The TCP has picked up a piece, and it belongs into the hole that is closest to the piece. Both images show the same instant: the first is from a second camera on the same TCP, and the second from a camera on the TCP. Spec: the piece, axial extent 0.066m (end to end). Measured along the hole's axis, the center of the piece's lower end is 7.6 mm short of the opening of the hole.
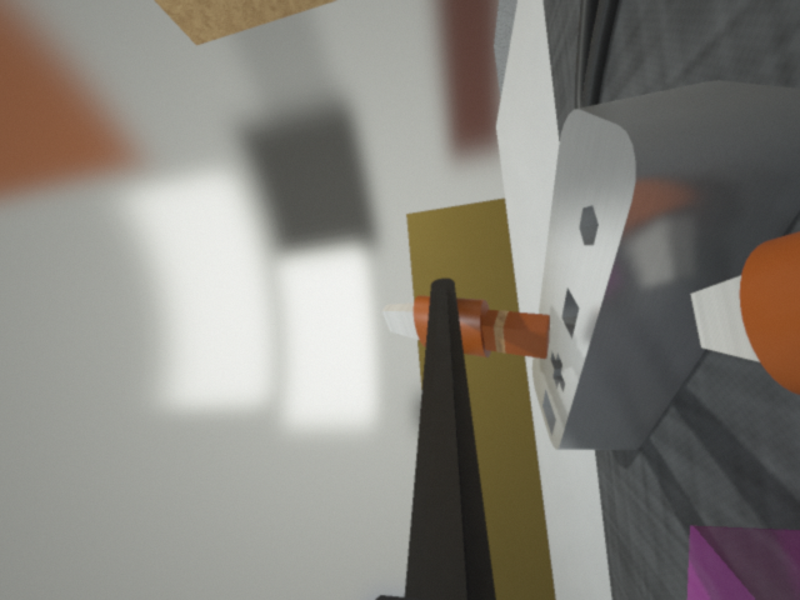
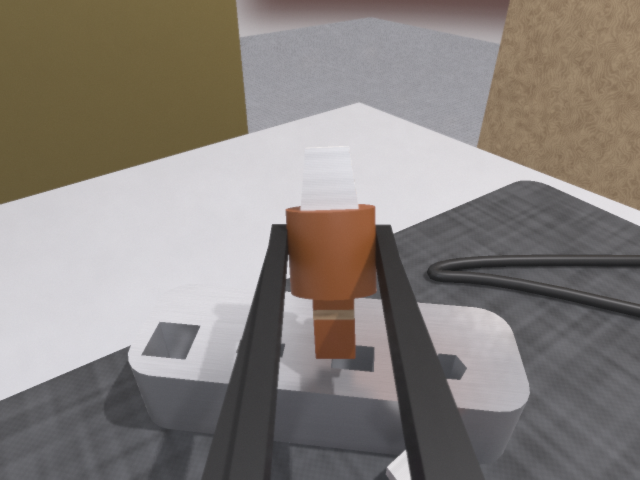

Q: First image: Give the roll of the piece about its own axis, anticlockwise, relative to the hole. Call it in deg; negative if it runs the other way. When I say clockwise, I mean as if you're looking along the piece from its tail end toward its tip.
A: +3
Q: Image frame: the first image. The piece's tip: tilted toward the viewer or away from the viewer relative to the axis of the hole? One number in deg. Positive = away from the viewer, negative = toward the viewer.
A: -19
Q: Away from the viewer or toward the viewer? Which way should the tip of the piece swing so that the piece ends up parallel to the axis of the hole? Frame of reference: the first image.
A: Away
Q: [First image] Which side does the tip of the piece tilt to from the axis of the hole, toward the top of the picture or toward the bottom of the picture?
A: Down
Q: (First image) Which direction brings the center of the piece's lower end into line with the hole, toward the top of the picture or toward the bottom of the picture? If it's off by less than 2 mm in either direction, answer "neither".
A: Up
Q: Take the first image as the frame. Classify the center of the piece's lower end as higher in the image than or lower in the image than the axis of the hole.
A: Lower
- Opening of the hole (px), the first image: x=569, y=313
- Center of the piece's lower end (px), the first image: x=548, y=337
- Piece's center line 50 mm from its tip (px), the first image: x=419, y=321
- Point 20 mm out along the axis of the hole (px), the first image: x=508, y=318
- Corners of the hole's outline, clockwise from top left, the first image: x=567, y=286, x=579, y=308, x=572, y=339, x=561, y=317
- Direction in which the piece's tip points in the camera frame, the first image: [0.86, 0.07, -0.51]
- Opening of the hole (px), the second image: x=353, y=357
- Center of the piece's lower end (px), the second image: x=336, y=352
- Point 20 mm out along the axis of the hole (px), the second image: x=356, y=315
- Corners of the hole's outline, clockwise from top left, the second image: x=333, y=343, x=374, y=346, x=374, y=372, x=330, y=367
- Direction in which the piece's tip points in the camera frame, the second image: [0.05, 0.97, 0.25]
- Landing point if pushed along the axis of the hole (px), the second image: x=335, y=367
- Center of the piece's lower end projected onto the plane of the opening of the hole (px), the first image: x=572, y=335
